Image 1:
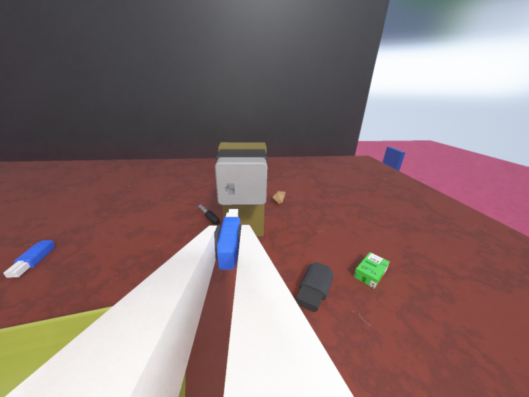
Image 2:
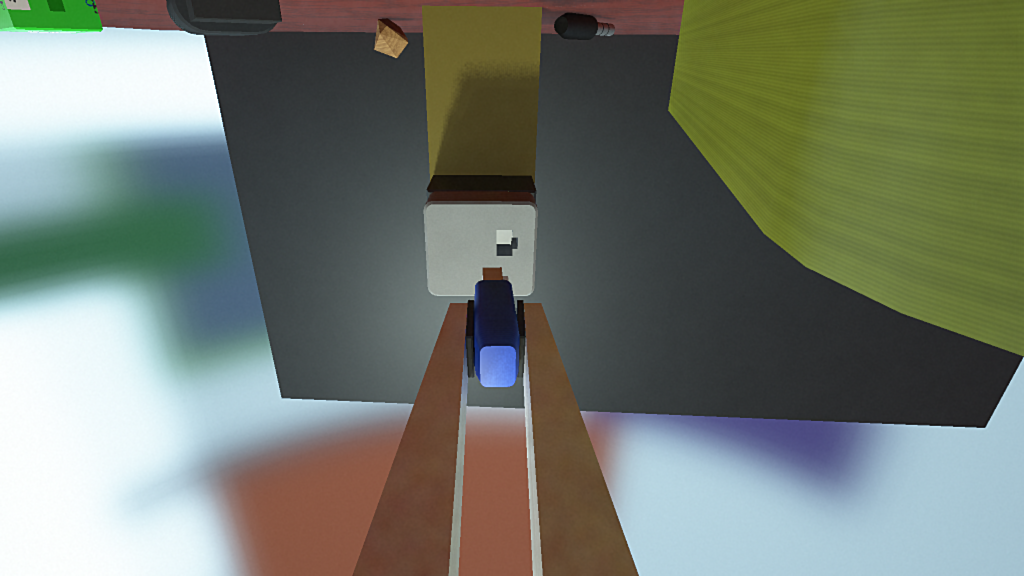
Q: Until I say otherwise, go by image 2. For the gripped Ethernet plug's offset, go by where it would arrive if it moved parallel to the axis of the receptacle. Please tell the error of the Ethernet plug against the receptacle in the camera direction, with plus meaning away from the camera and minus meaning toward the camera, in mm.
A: -2.3 mm

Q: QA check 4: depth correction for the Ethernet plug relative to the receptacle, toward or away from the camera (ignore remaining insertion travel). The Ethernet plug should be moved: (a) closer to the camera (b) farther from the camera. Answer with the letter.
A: b

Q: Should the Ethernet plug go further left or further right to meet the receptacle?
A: right

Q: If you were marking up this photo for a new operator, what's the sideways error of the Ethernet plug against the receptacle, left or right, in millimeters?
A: Left, 5.4 mm

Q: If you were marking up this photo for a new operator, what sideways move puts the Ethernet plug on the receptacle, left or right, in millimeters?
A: Right, 5.4 mm
